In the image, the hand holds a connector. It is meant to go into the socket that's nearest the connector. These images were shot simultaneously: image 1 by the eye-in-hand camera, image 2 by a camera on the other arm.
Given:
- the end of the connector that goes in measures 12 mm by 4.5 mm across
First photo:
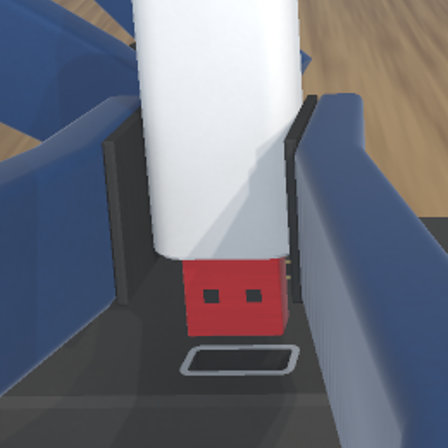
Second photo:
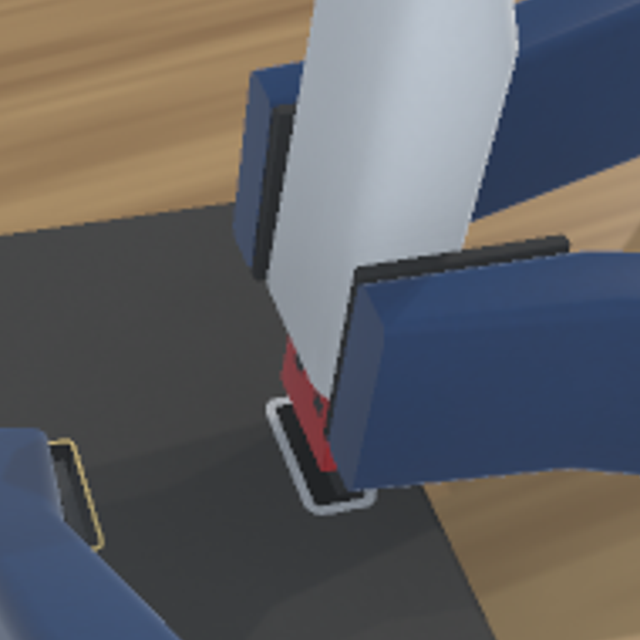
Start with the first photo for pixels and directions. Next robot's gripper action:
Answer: It's lined up and straight, so guide it straight in.

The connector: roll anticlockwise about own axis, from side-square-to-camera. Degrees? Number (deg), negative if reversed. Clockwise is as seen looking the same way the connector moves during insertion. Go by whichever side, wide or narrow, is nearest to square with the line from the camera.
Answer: -14
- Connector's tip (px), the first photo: (239, 327)
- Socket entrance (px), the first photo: (240, 359)
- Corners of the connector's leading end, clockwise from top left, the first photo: (196, 318), (289, 317), (283, 336), (187, 337)
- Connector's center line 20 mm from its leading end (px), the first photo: (229, 181)
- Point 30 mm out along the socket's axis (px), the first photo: (226, 138)
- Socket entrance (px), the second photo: (319, 451)
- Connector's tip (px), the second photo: (322, 421)
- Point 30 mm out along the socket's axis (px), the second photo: (363, 216)
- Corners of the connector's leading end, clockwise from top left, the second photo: (279, 377), (323, 371), (367, 466), (321, 474)
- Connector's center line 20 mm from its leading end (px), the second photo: (357, 264)
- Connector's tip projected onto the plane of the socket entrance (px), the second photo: (316, 451)
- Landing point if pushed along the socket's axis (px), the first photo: (241, 358)
